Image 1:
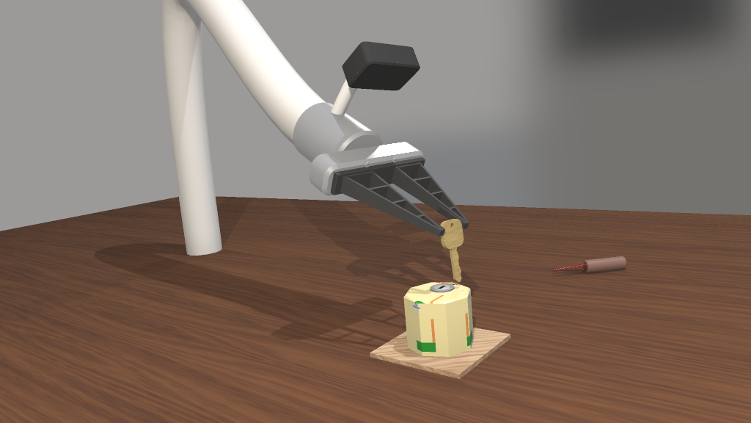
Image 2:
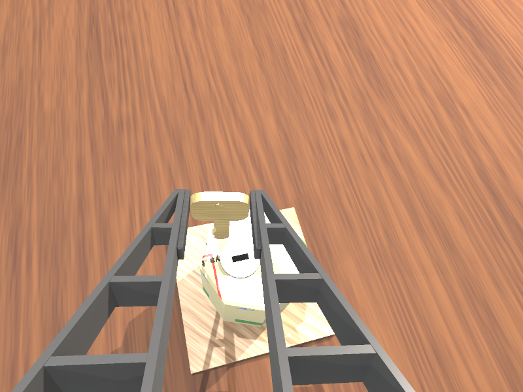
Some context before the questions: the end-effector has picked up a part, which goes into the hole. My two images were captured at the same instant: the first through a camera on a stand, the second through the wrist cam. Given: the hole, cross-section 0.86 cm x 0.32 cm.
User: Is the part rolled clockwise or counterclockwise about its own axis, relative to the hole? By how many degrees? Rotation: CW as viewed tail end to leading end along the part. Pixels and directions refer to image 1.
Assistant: 12 deg clockwise

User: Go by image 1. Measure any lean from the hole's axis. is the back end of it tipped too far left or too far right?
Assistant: left

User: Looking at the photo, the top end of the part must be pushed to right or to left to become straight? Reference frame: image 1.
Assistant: right

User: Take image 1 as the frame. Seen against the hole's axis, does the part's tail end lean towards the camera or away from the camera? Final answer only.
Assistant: away

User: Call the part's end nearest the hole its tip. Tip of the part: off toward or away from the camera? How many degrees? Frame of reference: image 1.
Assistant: Toward, 4°
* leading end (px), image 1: [458, 281]
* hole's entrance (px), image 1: [442, 287]
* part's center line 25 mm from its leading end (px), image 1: [454, 253]
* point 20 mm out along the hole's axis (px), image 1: [440, 264]
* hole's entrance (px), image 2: [240, 257]
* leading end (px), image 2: [220, 236]
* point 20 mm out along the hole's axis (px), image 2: [242, 243]
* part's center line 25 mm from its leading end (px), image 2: [220, 220]
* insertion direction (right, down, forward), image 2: [-0.10, 0.48, 0.87]
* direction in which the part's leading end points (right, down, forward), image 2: [-0.10, 0.39, 0.92]
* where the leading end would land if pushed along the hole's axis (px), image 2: [220, 239]
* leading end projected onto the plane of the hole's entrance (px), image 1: [458, 286]

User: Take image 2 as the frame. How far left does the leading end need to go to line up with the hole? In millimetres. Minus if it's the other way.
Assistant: -10.9

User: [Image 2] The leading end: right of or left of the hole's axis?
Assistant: left

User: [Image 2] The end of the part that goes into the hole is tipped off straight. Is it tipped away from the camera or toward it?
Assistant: away
